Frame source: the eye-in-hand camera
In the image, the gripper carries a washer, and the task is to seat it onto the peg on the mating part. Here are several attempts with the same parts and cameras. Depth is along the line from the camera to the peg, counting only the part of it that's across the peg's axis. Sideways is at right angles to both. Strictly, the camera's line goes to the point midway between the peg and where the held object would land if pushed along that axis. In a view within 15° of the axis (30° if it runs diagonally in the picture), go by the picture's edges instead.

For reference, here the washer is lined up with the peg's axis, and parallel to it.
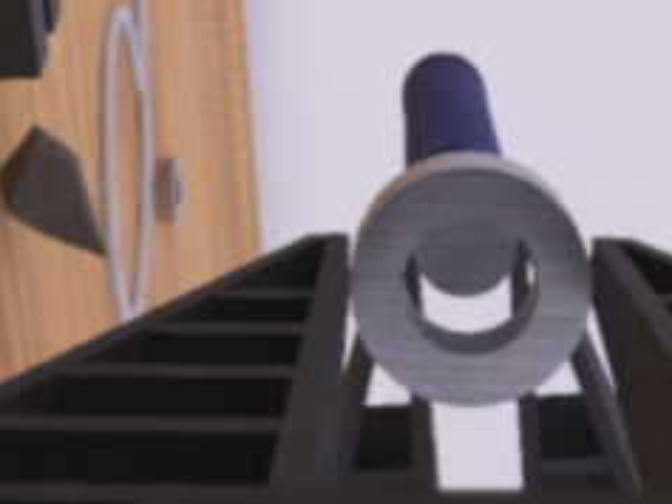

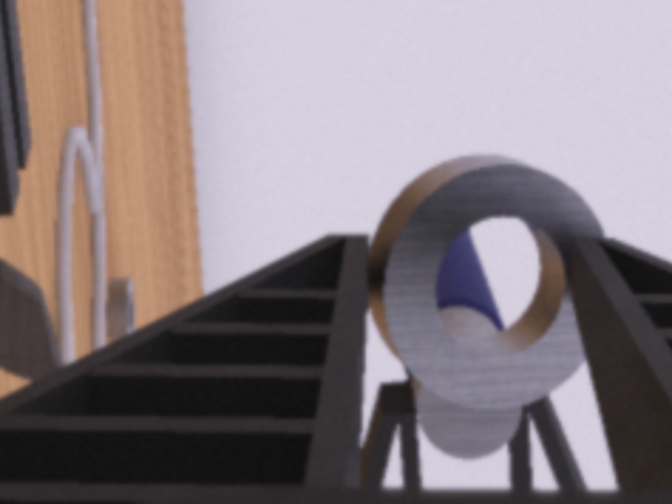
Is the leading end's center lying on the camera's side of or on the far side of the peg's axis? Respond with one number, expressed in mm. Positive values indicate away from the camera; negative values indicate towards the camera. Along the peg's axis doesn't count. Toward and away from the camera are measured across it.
-12.4

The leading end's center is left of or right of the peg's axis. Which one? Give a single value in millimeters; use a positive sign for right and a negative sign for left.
3.9

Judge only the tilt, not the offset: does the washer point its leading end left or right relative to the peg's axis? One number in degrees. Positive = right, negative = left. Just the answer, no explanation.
-14

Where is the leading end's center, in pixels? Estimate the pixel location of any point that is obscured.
(477,270)

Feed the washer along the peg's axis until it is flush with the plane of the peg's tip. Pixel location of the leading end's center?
(472,257)

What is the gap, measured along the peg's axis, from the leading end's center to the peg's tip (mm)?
5.2

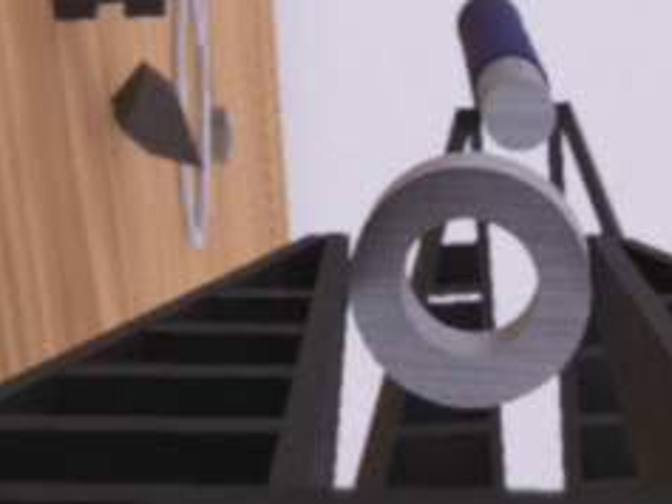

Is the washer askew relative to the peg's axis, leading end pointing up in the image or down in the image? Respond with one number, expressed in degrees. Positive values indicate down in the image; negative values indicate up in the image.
1

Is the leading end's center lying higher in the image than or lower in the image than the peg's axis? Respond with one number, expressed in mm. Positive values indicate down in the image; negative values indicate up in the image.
-1.8

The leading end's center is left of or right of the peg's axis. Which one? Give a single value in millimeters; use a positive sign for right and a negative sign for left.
-8.9

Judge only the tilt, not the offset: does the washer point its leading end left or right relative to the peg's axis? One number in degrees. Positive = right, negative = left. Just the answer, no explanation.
5

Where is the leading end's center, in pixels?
(472,266)

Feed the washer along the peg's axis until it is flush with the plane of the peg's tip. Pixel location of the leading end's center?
(448,101)

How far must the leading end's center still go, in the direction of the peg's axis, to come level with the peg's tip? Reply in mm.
Unclear when looking along the axis: about 59 to 81 mm. A look from the side would help.

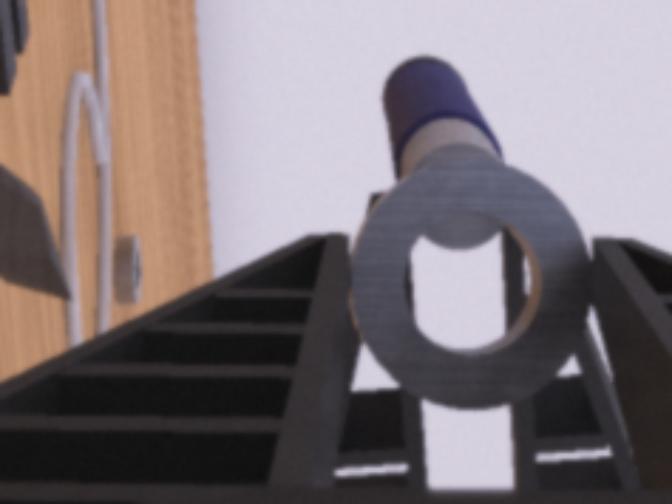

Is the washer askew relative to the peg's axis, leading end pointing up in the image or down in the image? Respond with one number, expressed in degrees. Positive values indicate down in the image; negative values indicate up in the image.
10

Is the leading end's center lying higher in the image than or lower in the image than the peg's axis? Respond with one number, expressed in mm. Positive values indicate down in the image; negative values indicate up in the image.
6.6

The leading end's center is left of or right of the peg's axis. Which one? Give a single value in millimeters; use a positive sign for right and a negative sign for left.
0.2

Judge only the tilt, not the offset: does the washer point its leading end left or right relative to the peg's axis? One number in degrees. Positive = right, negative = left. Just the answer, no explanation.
-3

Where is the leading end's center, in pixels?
(464,279)

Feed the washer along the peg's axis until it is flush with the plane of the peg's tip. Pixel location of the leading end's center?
(462,274)

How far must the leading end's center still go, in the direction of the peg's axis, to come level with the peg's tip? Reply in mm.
Unclear when looking along the axis: about 0 to 10 mm. A look from the side would help.

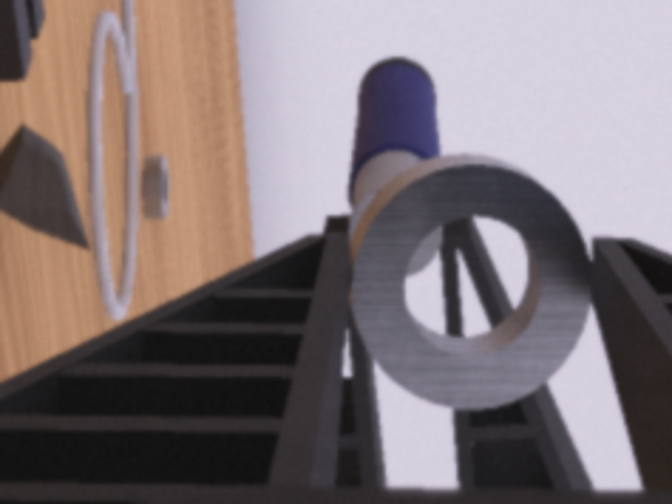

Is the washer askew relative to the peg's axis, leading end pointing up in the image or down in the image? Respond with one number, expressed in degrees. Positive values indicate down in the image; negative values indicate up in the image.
4

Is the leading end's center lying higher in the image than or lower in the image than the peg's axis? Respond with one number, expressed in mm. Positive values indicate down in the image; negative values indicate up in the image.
-3.3

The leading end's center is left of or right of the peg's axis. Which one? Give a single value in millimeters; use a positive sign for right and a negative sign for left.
5.7

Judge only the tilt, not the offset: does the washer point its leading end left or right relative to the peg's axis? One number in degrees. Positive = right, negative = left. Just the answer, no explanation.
-6

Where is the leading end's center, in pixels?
(462,270)

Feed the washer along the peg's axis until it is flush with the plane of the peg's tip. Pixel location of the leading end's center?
(453,199)

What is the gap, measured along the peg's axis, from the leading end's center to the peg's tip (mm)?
24.1

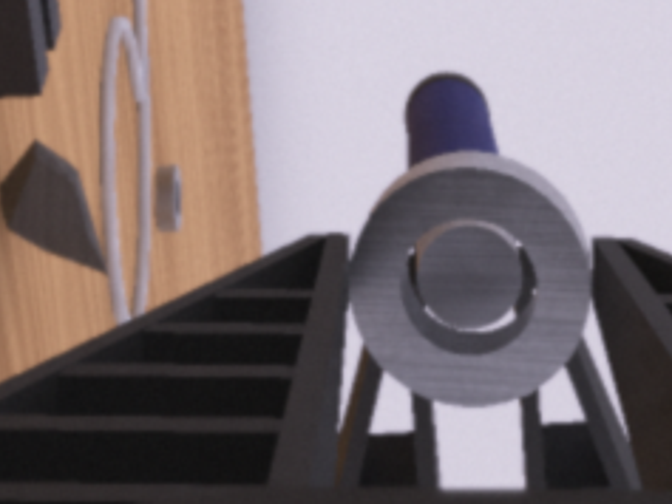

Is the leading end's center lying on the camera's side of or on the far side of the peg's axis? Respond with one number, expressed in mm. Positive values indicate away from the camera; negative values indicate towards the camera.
-2.3

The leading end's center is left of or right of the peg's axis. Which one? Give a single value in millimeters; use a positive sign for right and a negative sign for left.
0.4

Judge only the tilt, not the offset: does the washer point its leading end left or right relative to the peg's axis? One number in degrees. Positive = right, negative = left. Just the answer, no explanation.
6

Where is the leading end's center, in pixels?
(473,266)

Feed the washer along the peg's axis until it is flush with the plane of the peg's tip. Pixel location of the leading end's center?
(470,250)

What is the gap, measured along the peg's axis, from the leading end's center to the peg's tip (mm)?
4.8

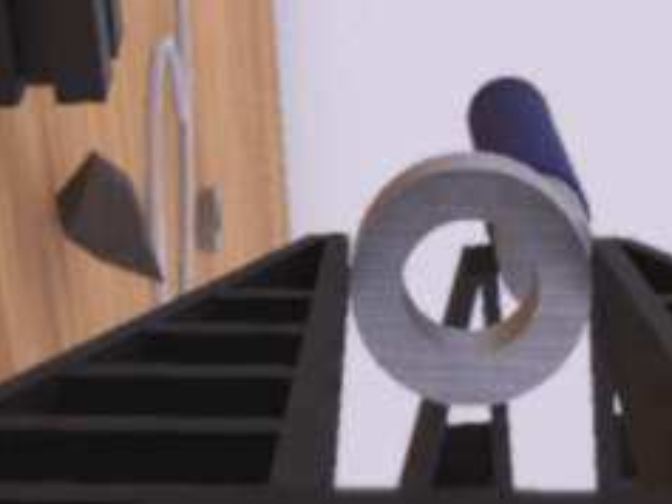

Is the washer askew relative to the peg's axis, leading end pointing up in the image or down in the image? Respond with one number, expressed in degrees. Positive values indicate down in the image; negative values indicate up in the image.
-3

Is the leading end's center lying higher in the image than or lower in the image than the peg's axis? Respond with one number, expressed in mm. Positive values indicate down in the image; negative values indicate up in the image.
-2.1

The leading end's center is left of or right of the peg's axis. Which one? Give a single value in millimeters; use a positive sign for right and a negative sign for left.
-7.6

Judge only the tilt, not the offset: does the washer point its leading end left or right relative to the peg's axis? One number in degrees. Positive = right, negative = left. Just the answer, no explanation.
0

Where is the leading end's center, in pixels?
(468,265)

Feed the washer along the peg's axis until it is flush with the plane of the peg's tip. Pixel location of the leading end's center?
(465,239)

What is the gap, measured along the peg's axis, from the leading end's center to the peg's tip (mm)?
8.7

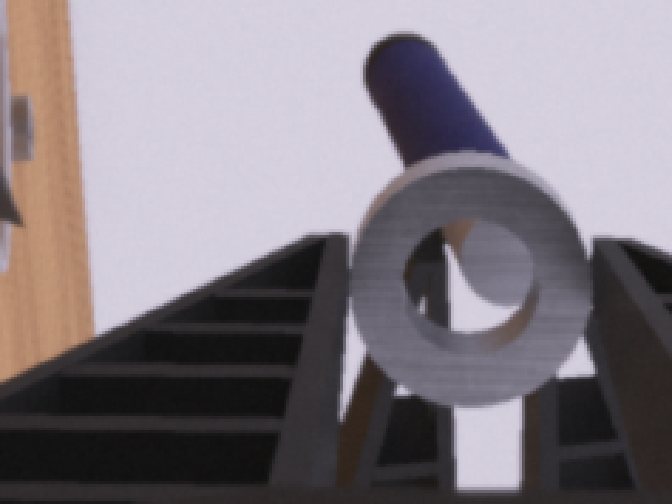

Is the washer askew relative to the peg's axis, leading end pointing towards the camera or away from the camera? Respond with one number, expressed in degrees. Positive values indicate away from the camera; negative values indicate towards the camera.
7

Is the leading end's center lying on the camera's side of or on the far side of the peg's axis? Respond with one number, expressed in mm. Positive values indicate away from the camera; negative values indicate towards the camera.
-5.2

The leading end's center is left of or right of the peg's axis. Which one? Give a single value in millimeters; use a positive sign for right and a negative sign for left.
-3.7

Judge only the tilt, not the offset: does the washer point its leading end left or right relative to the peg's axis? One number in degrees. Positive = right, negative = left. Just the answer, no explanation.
5

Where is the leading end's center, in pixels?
(467,266)

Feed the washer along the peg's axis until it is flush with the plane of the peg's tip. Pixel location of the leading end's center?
(449,229)

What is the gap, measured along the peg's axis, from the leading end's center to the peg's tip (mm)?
9.8
